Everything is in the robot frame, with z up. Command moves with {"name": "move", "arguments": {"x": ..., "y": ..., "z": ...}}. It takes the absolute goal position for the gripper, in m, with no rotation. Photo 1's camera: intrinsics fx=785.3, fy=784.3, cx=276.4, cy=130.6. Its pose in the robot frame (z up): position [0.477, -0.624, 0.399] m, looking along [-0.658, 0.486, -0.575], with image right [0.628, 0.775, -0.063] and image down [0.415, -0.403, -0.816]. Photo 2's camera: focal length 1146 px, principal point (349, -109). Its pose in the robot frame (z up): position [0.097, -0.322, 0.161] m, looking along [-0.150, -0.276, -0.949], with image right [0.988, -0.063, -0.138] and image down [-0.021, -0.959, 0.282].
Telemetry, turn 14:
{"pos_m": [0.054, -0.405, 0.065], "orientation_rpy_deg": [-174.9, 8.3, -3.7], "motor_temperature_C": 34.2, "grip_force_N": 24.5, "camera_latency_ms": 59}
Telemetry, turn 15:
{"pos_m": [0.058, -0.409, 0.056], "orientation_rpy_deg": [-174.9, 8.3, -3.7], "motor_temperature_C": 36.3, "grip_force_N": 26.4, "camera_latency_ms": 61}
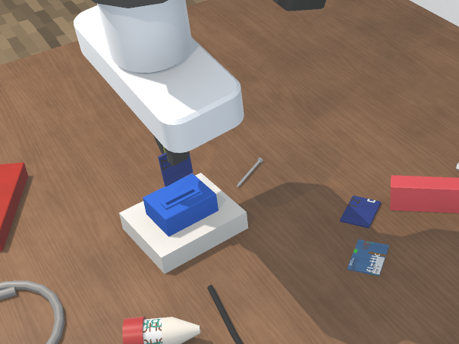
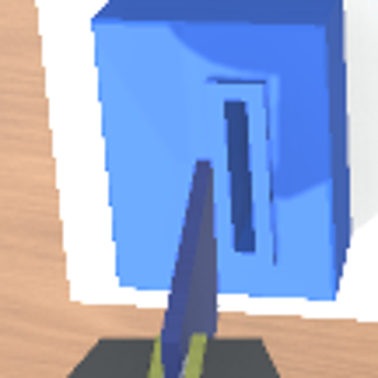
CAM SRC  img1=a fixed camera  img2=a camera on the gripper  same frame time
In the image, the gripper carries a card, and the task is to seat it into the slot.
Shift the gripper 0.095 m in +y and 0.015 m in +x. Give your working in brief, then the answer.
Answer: Now at [0.058, -0.409, 0.056]
Move by [0.015, 0.095, 0.000]
x: 0.058 + 0.015 = 0.073
y: -0.409 + 0.095 = -0.314
z: 0.056 + 0.000 = 0.056
Answer: {"name": "move", "arguments": {"x": 0.073, "y": -0.314, "z": 0.056}}

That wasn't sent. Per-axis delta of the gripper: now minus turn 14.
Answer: [0.004, -0.004, -0.009]

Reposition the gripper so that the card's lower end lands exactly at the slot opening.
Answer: {"name": "move", "arguments": {"x": 0.058, "y": -0.410, "z": 0.039}}
